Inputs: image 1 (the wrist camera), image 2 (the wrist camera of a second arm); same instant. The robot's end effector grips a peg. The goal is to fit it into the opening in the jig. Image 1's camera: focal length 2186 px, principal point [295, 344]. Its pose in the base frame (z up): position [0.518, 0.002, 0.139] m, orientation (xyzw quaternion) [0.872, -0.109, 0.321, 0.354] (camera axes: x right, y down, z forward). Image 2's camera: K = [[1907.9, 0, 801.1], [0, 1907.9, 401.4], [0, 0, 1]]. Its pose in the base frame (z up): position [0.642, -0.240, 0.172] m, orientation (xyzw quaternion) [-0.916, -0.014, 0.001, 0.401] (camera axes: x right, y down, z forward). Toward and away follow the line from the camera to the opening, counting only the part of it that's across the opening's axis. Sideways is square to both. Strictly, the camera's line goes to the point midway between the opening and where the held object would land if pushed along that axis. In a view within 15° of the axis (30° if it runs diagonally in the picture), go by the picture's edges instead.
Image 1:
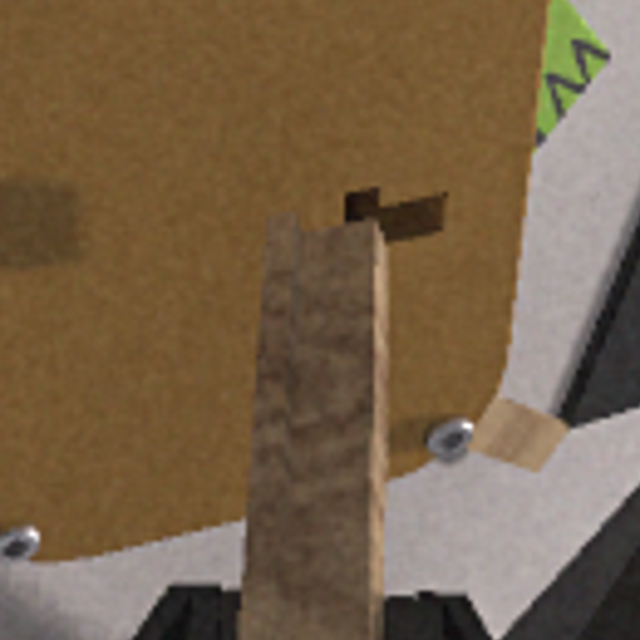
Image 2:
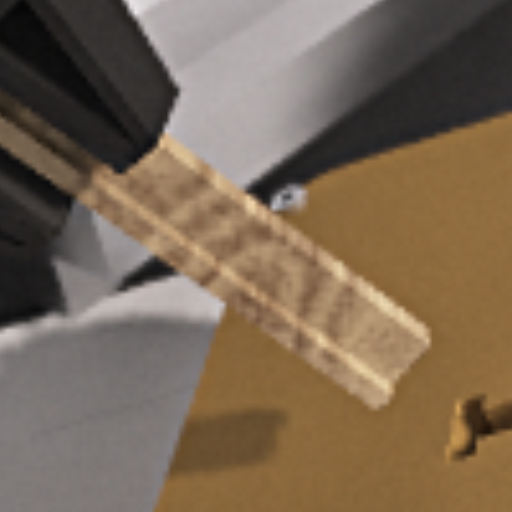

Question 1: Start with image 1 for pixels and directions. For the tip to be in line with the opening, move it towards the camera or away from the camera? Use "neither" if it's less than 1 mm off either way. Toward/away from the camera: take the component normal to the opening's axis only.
Away
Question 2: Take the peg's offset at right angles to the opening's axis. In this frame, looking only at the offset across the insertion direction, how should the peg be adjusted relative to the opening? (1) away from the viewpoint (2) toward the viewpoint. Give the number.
1
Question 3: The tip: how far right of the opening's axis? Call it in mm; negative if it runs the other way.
-5
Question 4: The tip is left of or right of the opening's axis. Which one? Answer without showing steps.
Left
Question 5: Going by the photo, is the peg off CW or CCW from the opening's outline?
It's off 17° CCW.
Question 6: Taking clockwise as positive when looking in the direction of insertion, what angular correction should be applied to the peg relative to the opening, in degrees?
17°
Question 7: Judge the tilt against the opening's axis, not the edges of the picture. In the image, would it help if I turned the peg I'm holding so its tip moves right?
No
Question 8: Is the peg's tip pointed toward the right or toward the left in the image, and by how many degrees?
Toward the right, 20°
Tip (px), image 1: [331, 241]
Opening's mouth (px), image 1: [394, 224]
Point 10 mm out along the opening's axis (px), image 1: [442, 308]
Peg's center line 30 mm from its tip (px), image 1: [320, 555]
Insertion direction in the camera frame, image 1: [-0.33, -0.67, 0.67]
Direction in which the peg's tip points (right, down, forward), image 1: [0.04, -0.71, 0.71]
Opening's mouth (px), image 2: [492, 420]
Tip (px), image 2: [404, 365]
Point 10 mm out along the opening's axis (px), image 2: [443, 345]
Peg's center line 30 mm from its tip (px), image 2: [144, 176]
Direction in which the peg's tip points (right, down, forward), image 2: [0.66, 0.55, 0.52]
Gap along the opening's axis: 5 mm
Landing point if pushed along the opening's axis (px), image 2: [430, 404]
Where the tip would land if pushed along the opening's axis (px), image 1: [307, 195]
